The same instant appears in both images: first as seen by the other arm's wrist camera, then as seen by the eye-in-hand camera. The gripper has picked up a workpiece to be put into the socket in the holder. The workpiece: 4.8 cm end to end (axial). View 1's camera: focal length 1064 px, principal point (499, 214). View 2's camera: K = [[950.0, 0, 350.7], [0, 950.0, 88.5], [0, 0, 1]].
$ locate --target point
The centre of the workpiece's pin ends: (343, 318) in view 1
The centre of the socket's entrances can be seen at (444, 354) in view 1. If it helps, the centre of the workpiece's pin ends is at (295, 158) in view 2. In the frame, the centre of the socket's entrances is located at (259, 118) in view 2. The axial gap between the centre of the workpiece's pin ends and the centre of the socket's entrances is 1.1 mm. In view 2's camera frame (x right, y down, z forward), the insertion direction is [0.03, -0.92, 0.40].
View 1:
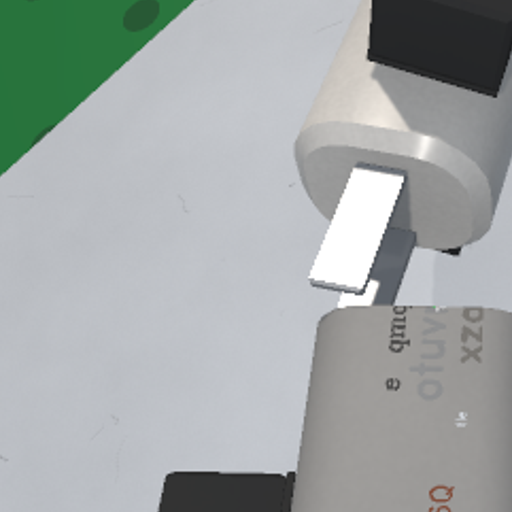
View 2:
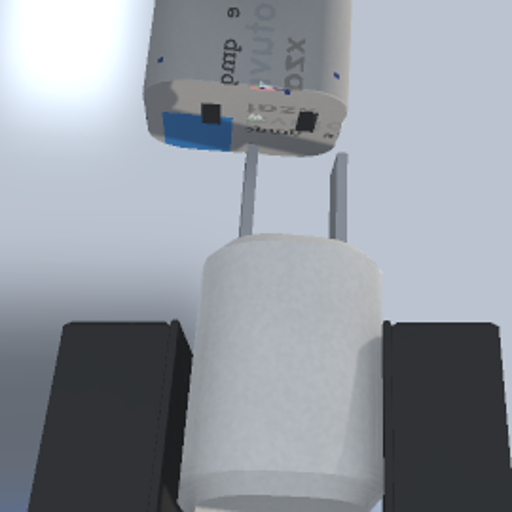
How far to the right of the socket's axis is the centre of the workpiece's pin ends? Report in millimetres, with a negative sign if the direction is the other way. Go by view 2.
5.4

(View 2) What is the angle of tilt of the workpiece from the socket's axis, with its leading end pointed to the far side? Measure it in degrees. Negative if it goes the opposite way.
12

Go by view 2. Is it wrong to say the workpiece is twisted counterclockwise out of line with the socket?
Yes

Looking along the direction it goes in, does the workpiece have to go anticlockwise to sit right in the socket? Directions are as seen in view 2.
Yes

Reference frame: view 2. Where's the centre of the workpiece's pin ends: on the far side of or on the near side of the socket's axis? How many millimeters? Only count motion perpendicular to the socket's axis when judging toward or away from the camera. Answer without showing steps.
far side, 11.9 mm

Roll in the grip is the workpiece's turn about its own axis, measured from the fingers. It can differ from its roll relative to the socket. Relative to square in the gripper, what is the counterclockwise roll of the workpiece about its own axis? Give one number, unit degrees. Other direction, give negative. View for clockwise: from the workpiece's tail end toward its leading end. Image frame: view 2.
-11

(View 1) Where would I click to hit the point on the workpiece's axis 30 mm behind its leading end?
(416, 128)

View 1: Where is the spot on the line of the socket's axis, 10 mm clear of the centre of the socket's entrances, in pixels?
(449, 283)

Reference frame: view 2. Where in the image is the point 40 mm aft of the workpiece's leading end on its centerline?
(281, 442)

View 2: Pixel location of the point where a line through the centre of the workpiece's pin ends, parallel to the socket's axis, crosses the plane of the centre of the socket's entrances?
(296, 150)

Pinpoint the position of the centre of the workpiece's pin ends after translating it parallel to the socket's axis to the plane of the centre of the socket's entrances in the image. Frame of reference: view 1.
(342, 327)
